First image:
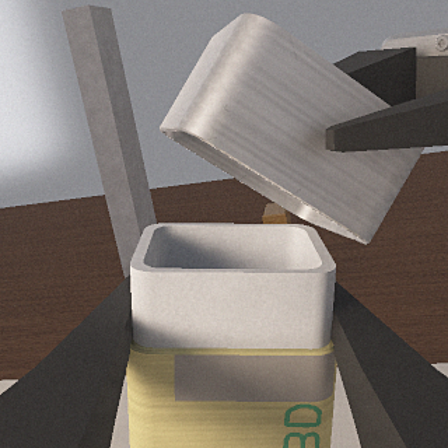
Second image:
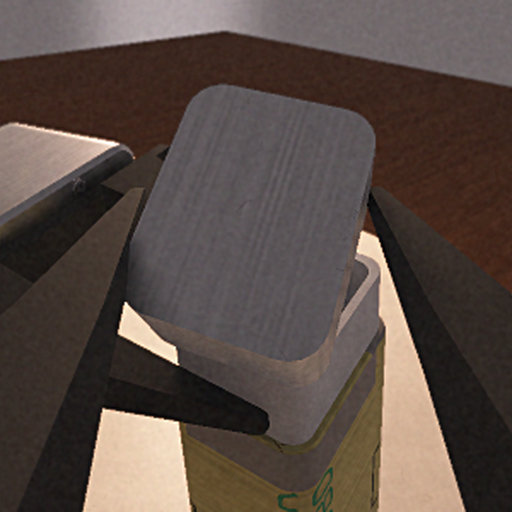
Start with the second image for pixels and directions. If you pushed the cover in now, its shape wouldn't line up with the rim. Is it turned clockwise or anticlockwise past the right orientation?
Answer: It's turned anticlockwise past it.
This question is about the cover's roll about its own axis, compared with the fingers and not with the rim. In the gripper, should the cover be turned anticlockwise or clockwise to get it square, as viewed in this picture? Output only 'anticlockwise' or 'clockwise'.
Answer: anticlockwise
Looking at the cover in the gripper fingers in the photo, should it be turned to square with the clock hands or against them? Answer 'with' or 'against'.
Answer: against
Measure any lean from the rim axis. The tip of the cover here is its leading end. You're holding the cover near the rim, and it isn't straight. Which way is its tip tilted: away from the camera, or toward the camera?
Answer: away
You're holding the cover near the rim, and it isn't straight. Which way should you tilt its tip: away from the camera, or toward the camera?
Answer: toward
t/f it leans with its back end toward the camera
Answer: true
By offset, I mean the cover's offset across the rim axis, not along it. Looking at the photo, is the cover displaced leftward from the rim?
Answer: Yes
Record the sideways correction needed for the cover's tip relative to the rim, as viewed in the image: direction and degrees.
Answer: Left, 3.5°
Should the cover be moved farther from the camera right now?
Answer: Yes
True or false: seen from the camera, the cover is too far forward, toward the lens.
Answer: True
